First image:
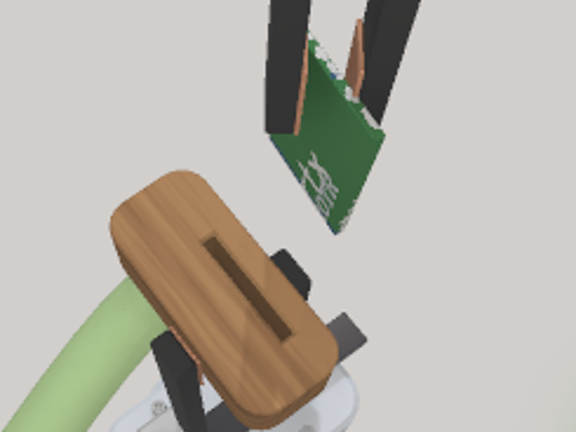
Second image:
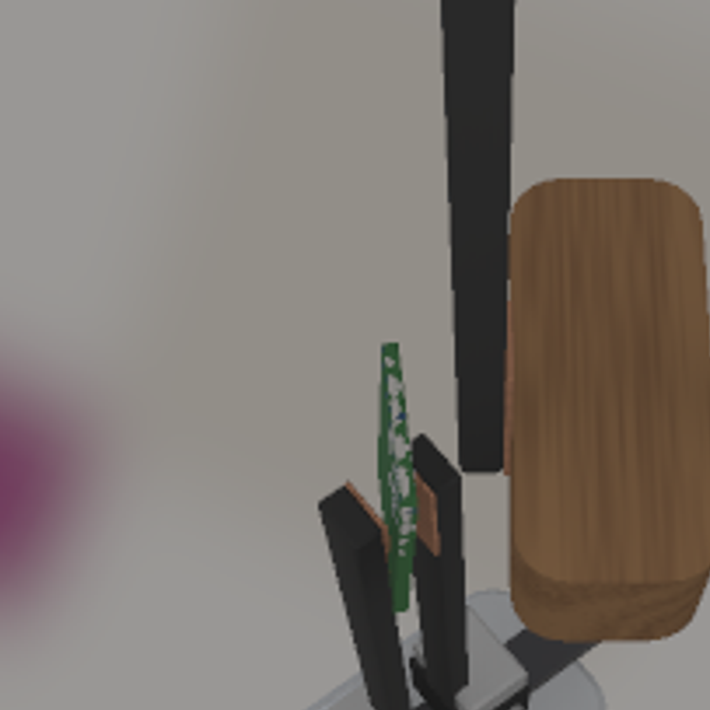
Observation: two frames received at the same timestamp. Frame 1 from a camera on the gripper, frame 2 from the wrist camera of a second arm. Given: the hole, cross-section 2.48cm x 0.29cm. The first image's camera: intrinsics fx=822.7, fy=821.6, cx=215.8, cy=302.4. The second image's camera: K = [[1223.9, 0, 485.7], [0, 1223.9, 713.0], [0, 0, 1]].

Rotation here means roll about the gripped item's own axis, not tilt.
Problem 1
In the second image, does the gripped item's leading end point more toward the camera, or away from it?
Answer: Toward
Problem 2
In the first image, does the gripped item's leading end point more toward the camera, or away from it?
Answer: Away
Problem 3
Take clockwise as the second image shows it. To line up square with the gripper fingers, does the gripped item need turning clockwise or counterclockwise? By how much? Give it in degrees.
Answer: Counterclockwise, 30.7°
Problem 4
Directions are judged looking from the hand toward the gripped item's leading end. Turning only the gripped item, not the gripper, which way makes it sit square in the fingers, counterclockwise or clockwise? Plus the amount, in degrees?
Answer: Clockwise, 30.7°
